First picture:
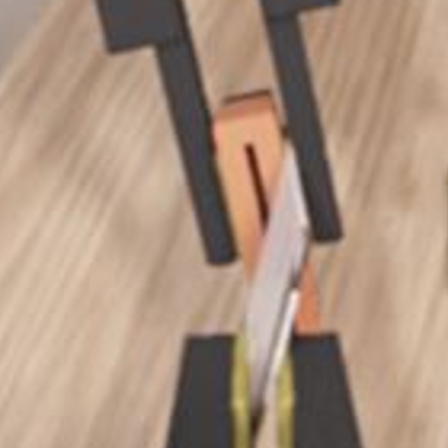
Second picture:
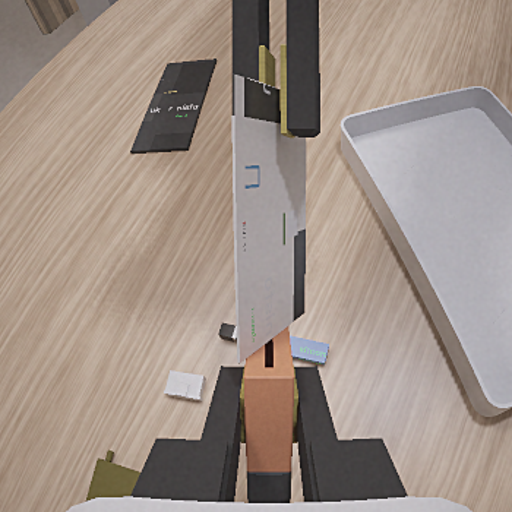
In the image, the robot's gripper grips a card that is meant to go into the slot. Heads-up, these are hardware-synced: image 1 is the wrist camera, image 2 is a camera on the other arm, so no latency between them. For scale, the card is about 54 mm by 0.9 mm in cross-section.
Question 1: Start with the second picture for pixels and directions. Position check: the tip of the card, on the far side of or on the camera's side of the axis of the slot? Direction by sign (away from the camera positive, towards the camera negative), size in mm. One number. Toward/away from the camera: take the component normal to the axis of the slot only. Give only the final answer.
-0.7
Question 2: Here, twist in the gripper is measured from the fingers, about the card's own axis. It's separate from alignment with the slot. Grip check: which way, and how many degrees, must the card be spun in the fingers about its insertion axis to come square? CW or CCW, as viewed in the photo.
CCW 14°
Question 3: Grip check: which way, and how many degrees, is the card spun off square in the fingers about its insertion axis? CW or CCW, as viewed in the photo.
CW 14°
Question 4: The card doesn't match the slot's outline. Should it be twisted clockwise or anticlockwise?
anticlockwise
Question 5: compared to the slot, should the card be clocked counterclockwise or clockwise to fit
counterclockwise
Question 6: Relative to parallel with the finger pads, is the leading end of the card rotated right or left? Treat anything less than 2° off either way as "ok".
ok
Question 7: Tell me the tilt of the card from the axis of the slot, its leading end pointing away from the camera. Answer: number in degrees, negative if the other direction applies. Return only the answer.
0
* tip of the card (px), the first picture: [263, 252]
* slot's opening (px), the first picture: [273, 253]
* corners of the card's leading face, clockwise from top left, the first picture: [286, 152], [290, 152], [241, 347], [237, 347]
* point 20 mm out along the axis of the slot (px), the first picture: [274, 278]
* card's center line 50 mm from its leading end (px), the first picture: [264, 324]
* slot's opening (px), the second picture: [269, 334]
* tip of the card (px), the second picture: [275, 335]
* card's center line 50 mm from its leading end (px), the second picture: [275, 194]
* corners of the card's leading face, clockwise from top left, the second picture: [239, 361], [301, 314], [303, 314], [242, 362]
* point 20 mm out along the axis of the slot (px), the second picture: [269, 281]
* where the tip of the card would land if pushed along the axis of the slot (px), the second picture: [275, 335]
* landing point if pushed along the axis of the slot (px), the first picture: [263, 252]
